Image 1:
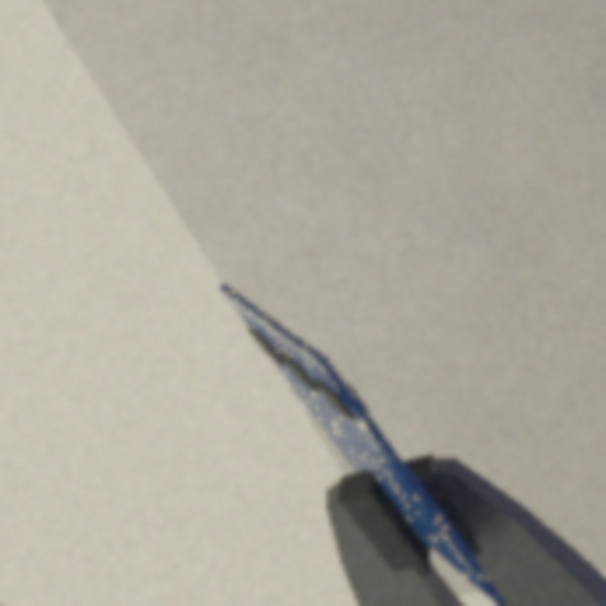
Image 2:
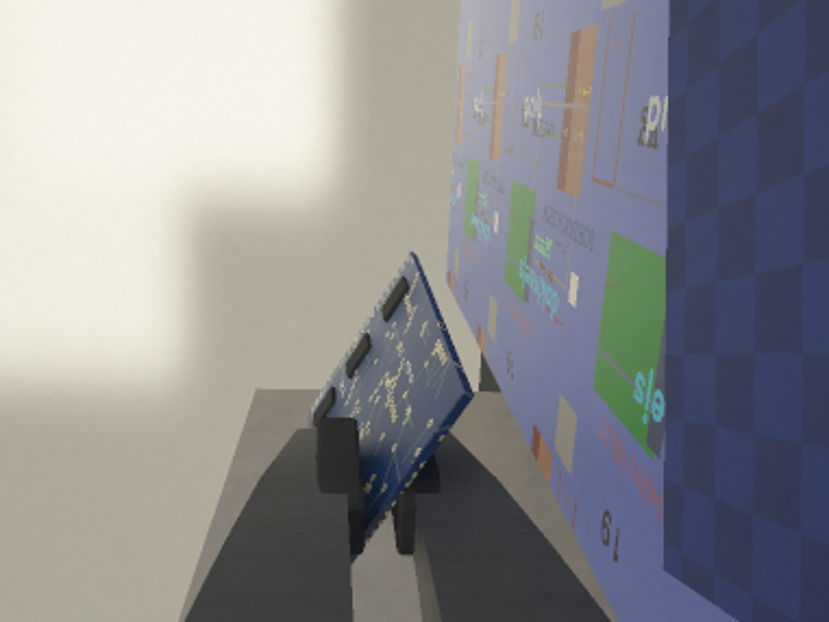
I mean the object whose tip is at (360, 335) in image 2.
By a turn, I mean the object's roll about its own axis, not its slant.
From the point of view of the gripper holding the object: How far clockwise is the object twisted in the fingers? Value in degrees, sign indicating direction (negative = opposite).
+30
